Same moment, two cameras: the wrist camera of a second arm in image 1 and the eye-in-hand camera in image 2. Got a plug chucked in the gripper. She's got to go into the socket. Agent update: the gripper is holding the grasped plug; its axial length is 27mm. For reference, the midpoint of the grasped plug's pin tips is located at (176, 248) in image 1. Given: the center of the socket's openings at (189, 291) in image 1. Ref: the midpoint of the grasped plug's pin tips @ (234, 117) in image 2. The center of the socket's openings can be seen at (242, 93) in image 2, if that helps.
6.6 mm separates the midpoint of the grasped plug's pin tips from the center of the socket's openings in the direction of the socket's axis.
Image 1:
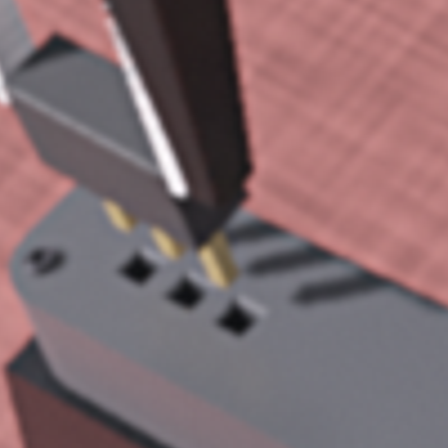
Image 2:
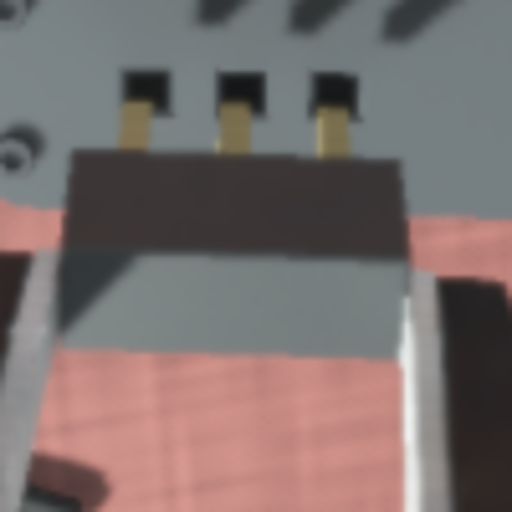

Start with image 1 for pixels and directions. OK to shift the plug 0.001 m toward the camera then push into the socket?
No. Swing the plug's tail end 3° right and 4° away from the camera, pivoting on its leading end. Roll it 2° counterclockwise, as seen from its tail end. Then make that move, and slide it straight in.
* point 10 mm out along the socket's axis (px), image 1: (167, 235)
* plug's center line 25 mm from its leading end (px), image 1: (111, 110)
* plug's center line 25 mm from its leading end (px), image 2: (233, 290)
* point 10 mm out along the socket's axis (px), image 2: (238, 144)
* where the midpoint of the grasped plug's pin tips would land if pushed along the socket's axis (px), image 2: (237, 85)
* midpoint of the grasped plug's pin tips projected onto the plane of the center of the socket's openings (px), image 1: (190, 285)
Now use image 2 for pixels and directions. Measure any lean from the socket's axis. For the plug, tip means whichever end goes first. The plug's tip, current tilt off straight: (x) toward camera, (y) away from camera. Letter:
x
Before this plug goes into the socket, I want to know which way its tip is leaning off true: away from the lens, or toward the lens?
Toward the lens
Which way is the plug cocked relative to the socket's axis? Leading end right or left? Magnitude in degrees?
left, 2°
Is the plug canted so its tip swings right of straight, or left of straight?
Left
